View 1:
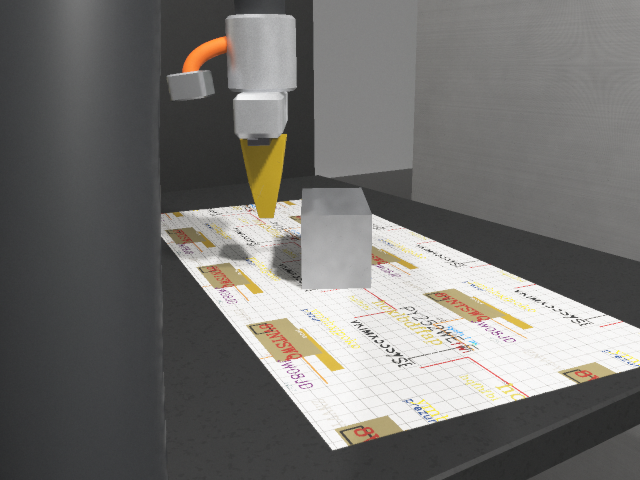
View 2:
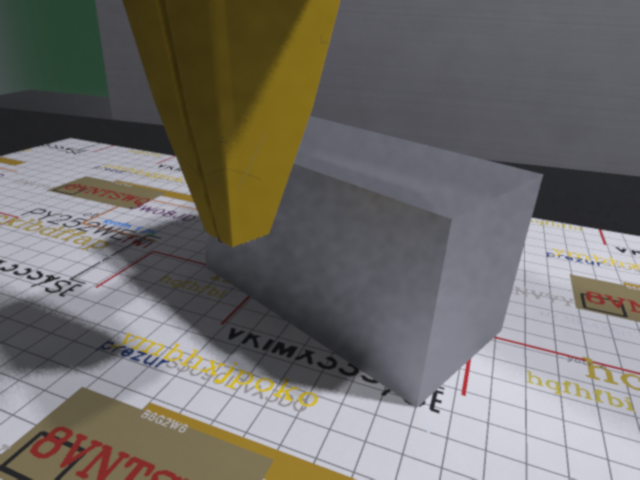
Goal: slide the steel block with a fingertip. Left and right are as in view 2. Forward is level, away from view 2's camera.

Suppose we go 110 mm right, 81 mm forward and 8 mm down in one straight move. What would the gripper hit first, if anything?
The steel block
